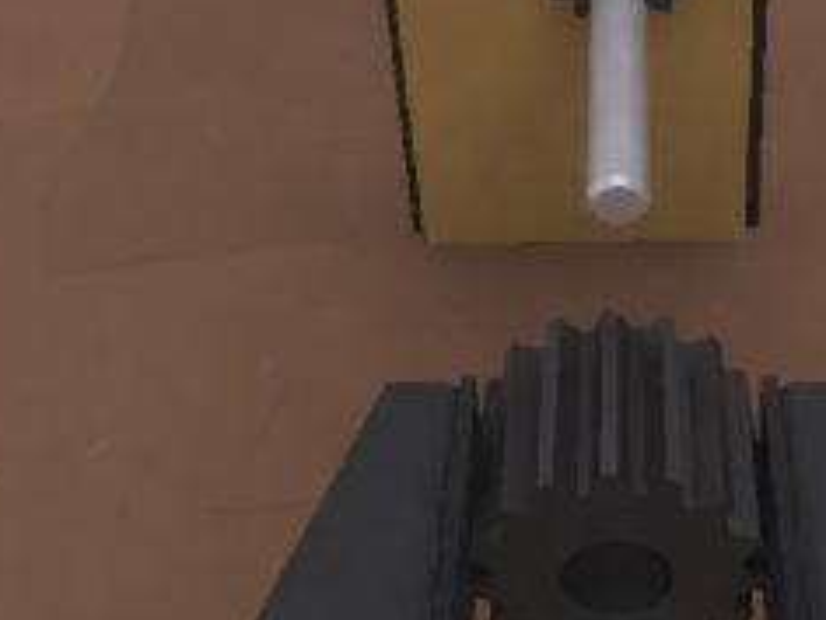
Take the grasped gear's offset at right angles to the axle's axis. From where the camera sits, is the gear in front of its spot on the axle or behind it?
in front

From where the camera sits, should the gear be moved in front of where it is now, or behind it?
behind
